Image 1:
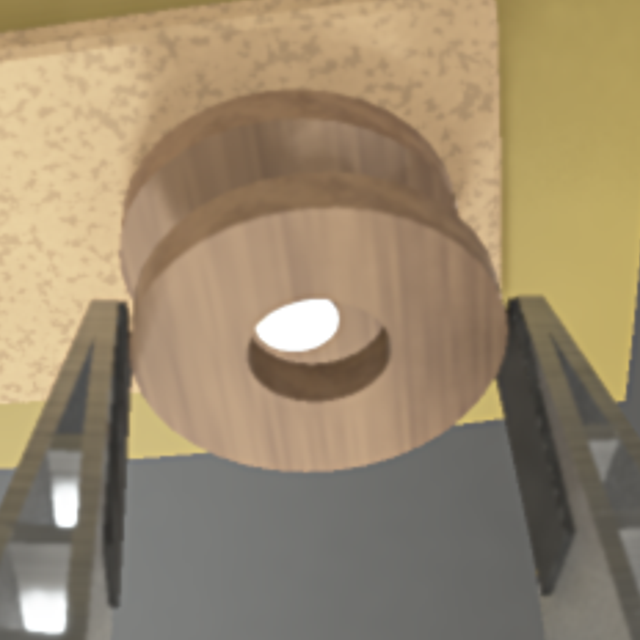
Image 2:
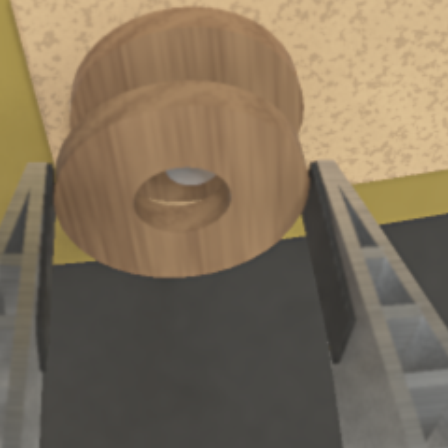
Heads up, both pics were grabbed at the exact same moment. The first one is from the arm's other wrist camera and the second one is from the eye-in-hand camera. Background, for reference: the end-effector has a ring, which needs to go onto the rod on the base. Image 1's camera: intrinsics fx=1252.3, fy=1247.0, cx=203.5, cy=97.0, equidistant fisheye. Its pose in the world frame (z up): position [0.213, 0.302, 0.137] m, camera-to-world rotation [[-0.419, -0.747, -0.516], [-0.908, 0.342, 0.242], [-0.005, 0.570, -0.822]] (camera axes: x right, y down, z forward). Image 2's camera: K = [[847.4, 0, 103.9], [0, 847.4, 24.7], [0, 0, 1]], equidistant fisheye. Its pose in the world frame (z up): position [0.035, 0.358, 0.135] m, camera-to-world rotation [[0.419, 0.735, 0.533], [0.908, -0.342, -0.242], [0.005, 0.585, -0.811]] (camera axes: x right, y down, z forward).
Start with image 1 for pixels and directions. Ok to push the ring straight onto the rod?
Yes. It's lined up and straight, so push it straight on.
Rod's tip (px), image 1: [296, 321]
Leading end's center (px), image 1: [316, 315]
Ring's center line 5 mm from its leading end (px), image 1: [319, 349]
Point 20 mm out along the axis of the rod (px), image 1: [306, 470]
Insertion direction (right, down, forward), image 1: [0.00, -0.57, 0.82]
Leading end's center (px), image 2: [179, 173]
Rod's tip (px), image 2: [192, 166]
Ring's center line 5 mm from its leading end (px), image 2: [182, 198]
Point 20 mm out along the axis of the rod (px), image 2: [204, 269]
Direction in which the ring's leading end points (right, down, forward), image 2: [-0.01, -0.59, 0.80]
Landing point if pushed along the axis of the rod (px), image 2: [179, 172]
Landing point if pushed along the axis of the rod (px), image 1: [316, 312]
